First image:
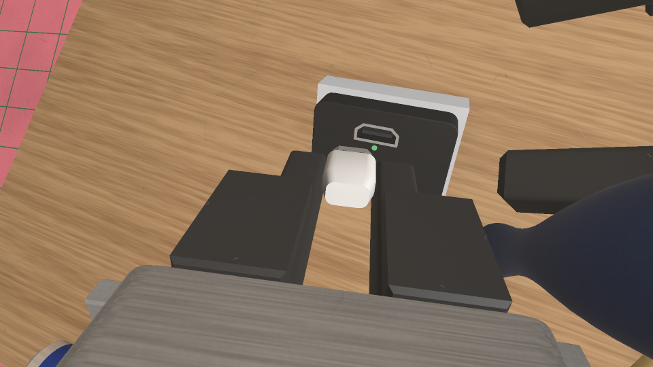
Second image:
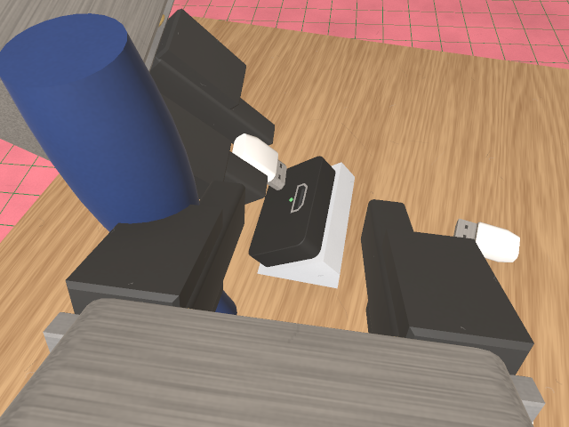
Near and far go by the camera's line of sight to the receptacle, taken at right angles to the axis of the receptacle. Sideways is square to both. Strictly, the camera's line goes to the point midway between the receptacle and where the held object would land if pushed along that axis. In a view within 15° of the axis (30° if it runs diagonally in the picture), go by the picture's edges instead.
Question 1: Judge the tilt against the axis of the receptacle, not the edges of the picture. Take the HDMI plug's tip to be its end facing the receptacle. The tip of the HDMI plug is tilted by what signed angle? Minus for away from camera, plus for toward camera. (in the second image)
-8°
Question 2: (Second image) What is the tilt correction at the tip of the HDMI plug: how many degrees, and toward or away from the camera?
8° toward the camera
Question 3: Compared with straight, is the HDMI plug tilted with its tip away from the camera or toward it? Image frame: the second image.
It's tilted with its tip away from the camera.
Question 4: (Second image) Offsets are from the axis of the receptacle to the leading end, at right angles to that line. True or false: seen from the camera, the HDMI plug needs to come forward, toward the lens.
True
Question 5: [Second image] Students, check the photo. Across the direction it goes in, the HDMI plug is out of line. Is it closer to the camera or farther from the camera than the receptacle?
Farther
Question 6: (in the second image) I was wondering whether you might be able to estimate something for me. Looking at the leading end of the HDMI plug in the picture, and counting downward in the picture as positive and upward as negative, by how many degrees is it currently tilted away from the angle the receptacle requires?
-7°
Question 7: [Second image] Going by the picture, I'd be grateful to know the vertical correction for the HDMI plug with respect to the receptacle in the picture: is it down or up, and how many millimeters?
Down, 2 mm
